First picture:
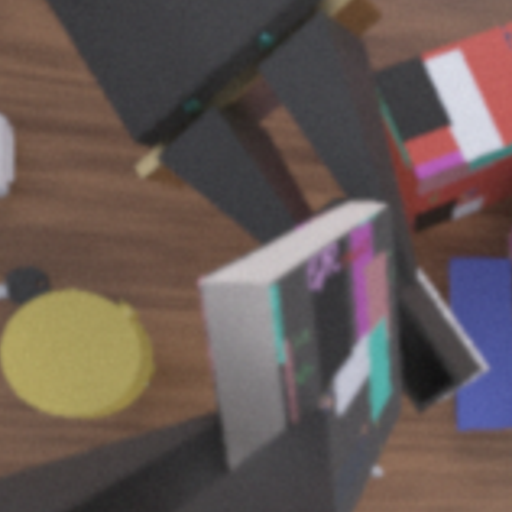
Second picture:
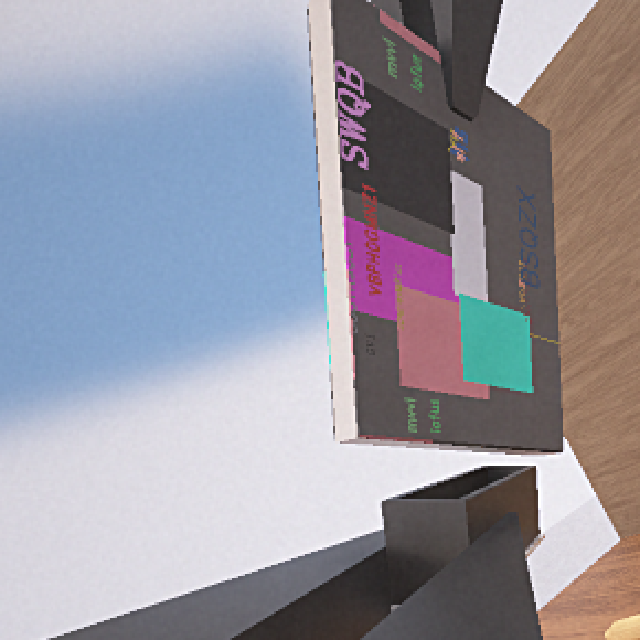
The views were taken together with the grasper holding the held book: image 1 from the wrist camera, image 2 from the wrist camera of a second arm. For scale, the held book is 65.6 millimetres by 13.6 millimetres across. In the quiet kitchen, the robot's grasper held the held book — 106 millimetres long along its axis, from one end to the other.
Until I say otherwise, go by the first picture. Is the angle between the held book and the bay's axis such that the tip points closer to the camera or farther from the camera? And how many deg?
5° farther
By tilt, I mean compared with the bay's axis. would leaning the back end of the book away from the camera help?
yes
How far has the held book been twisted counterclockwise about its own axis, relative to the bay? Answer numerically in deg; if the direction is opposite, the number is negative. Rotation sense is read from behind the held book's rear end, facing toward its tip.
-37
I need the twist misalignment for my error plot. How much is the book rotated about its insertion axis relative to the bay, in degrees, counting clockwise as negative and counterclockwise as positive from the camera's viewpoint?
-37°
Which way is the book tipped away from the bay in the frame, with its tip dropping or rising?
rising
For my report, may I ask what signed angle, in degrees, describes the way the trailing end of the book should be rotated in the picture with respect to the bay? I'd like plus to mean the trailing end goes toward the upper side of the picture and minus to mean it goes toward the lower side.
+10°
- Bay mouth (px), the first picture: (377, 309)
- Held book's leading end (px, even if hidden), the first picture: (375, 310)
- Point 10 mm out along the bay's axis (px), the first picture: (366, 313)
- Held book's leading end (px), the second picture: (465, 448)
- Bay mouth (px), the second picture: (475, 479)
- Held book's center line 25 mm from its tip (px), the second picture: (461, 363)
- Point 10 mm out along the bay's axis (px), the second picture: (472, 445)
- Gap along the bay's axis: 9 mm
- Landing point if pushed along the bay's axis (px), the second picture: (468, 478)
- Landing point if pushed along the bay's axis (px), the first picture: (385, 307)
